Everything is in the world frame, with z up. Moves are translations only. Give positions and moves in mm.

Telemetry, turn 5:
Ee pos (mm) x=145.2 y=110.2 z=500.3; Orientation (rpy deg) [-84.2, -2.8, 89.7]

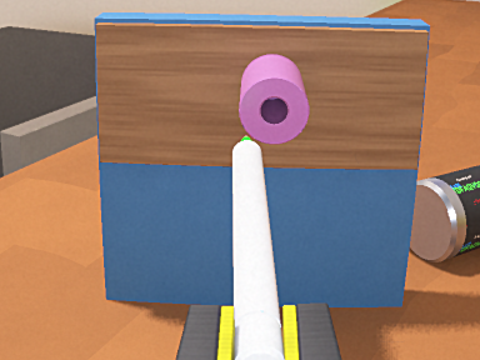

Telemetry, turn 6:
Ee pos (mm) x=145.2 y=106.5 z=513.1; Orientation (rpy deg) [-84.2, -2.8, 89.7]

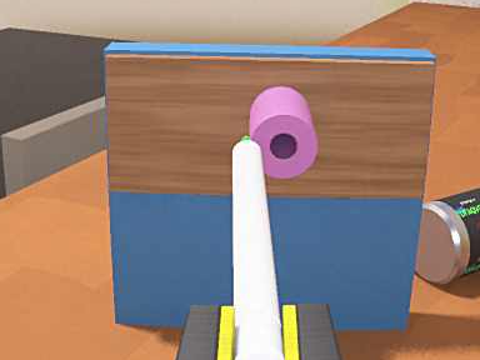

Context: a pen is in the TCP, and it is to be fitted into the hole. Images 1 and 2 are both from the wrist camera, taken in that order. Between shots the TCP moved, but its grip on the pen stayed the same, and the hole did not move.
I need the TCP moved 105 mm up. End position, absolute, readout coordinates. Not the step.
x=145.2 y=106.5 z=618.1
